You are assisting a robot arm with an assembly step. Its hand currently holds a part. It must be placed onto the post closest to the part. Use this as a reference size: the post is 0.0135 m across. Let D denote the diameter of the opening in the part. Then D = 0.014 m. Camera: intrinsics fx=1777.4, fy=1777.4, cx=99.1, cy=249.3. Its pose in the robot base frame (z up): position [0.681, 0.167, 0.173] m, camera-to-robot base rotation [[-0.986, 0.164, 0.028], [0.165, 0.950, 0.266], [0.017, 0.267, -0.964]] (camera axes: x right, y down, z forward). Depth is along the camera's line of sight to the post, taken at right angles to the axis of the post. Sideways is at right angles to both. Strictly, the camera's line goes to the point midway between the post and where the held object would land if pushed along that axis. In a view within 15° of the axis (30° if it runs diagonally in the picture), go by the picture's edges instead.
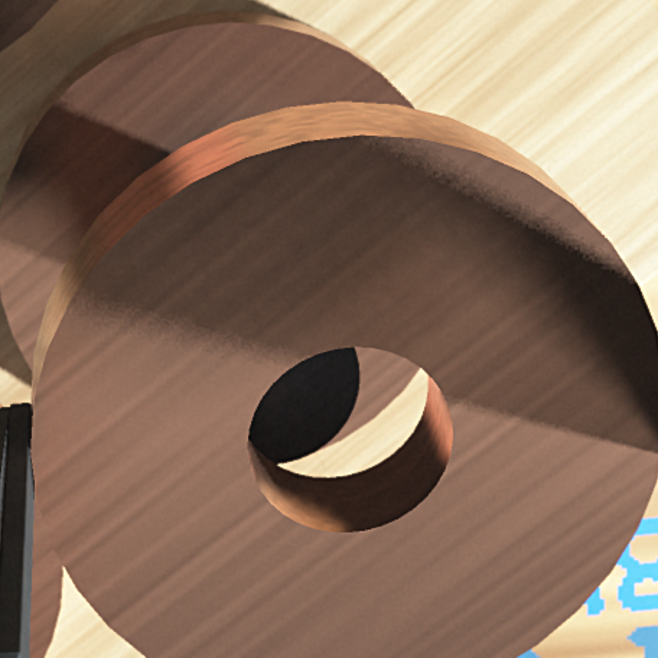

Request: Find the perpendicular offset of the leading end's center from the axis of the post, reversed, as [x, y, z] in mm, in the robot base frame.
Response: [4.1, -0.1, 0.0]
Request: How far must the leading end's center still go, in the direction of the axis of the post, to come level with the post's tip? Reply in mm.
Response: 4 mm
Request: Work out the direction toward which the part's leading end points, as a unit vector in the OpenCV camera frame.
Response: [-0.03, -0.35, 0.94]
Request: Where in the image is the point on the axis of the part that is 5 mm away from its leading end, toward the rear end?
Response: [342, 421]
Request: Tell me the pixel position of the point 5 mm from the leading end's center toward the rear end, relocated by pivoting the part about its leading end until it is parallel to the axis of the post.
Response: [341, 415]
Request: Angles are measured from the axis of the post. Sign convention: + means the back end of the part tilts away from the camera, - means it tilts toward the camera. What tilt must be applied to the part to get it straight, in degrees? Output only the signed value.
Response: -5
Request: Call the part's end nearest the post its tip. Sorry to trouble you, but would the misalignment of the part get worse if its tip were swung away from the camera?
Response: No
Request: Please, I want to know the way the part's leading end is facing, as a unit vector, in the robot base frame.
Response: [0.00, -0.09, -1.00]
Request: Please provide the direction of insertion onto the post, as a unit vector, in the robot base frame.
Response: [0.00, 0.00, -1.00]
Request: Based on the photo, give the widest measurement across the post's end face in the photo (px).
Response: 181 px
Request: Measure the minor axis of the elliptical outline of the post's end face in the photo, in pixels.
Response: 169 px
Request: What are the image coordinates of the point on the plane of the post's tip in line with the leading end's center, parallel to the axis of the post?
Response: [323, 372]
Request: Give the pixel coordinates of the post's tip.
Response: [269, 380]
